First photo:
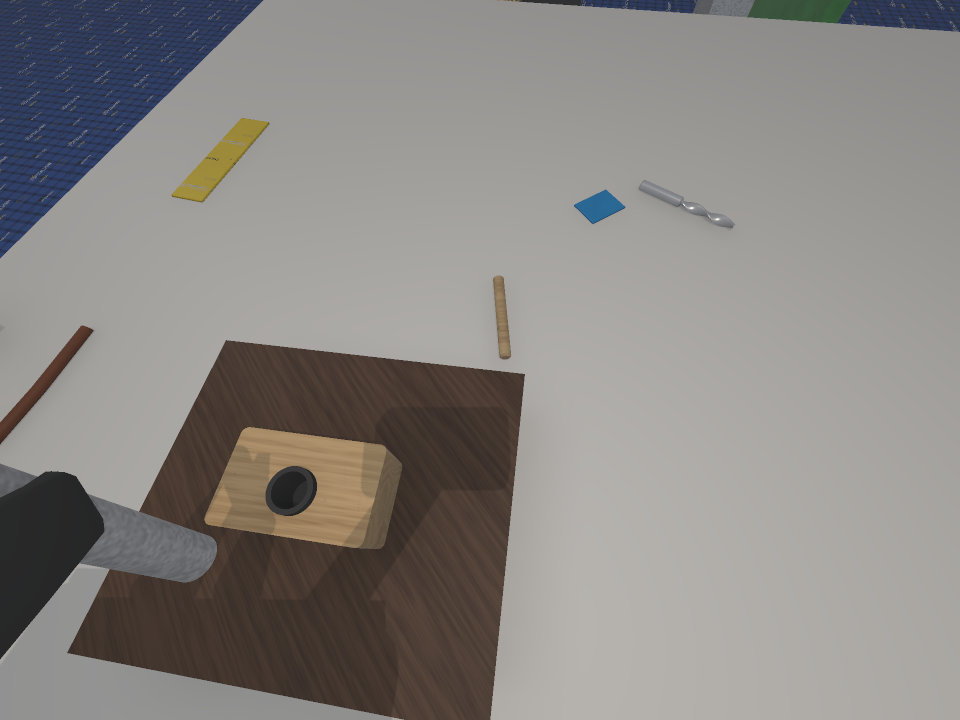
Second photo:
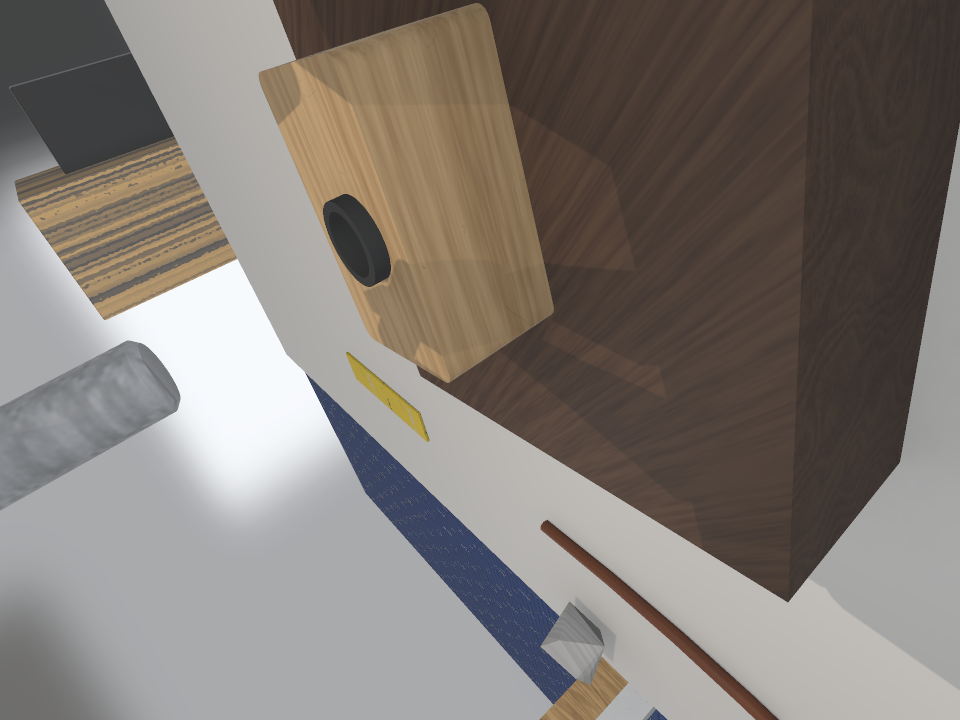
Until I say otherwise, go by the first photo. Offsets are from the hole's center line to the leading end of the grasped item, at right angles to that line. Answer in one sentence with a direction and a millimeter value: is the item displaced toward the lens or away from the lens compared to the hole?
It is displaced 3.1 mm toward the lens.

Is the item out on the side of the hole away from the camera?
No

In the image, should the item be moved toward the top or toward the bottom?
Top

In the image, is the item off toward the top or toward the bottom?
Bottom

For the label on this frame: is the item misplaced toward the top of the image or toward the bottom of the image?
Bottom

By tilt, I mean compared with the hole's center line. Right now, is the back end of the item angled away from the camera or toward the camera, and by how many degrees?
Away from the camera, 4 degrees

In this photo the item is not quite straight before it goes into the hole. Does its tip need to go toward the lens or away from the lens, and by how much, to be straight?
Away from the lens, 4°

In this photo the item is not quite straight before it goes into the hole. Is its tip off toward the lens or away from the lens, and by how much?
Toward the lens, 4°

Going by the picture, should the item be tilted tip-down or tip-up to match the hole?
tip-up

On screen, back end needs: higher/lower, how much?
Lower, 9°
